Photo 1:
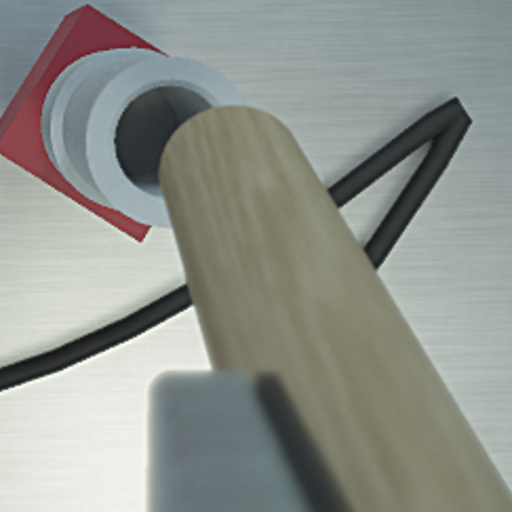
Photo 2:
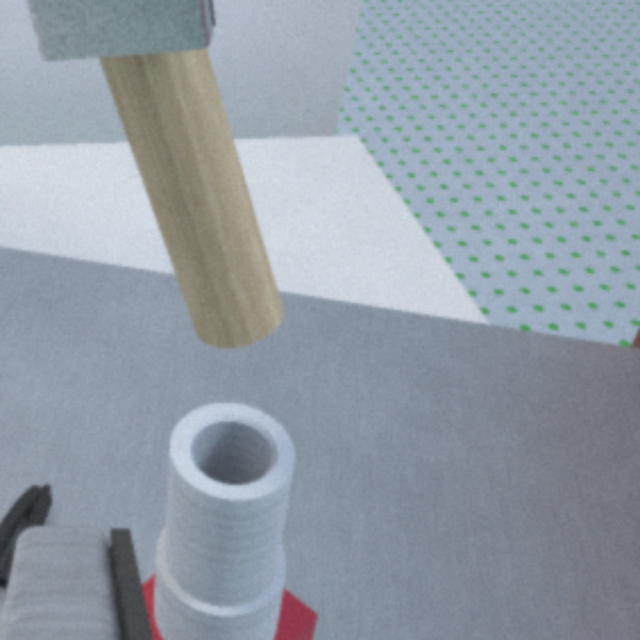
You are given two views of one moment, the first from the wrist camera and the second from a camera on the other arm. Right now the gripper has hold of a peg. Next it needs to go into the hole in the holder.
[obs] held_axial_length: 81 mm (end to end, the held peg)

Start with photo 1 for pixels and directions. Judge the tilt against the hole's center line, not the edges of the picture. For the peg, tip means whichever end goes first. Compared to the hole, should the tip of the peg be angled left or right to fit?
Left.

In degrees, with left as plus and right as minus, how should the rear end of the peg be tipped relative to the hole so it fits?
-3°

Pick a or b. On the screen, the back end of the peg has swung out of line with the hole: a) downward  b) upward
a

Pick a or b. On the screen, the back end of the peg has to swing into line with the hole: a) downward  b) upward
b

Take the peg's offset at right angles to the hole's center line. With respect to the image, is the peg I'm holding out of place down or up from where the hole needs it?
down

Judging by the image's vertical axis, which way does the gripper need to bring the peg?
Up
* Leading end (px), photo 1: [230, 171]
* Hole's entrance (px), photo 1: [171, 142]
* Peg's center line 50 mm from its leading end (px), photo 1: [359, 469]
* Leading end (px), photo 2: [238, 318]
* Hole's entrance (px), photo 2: [231, 449]
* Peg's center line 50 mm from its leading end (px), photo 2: [155, 63]
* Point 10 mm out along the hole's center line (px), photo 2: [235, 414]
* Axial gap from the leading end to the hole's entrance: 0.0348 m
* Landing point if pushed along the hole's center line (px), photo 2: [226, 448]
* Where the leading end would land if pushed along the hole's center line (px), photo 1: [171, 150]
